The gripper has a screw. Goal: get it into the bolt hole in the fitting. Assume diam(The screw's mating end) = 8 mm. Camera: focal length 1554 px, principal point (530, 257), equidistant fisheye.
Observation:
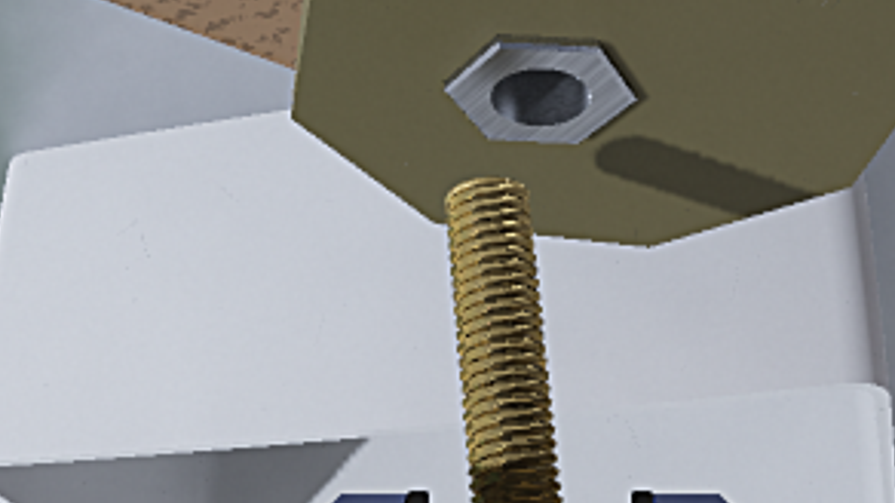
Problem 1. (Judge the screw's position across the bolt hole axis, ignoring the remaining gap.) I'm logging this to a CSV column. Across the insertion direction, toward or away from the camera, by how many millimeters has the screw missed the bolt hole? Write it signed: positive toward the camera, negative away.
-4.0

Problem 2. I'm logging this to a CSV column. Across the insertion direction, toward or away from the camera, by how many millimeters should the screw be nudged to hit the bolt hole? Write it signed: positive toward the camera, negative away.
4.0

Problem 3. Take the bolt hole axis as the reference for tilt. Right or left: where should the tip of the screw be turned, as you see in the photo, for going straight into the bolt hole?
right

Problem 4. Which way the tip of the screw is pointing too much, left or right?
It points too much to the left.

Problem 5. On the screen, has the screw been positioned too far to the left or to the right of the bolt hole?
It has been positioned too far to the left.

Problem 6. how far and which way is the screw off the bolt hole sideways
4.9 mm left

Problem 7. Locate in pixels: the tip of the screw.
(486, 196)

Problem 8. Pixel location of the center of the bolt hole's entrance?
(540, 98)

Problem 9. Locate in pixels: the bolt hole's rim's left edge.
(490, 97)

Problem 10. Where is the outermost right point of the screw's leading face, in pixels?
(527, 192)

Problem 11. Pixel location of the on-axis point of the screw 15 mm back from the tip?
(501, 344)

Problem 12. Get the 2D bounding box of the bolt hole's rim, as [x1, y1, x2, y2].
[490, 68, 590, 126]

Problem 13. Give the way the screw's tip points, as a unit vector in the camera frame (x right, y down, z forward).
[-0.10, -0.89, 0.44]

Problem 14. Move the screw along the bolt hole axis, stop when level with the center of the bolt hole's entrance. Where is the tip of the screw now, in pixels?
(487, 121)

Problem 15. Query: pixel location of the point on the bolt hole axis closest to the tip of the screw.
(540, 173)
